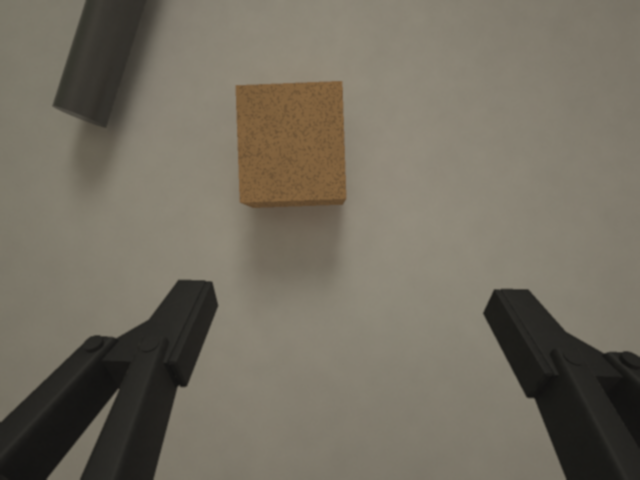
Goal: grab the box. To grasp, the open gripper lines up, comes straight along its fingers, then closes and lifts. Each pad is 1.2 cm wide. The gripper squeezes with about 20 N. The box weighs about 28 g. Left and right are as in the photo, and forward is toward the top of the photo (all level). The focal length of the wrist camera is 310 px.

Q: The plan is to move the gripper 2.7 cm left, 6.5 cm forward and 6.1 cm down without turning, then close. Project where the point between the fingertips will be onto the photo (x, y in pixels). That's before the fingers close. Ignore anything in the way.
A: (291, 156)

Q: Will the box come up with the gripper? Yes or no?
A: Yes

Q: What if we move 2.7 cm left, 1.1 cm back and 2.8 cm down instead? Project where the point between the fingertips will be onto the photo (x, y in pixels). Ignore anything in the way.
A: (285, 308)

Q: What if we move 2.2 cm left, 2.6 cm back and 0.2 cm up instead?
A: (286, 373)

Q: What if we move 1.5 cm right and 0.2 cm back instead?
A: (393, 301)

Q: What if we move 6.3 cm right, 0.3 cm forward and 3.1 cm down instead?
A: (485, 278)

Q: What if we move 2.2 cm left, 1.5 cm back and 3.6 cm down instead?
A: (297, 314)

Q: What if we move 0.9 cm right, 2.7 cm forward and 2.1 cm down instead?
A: (367, 222)

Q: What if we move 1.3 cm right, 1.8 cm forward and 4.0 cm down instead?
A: (370, 243)
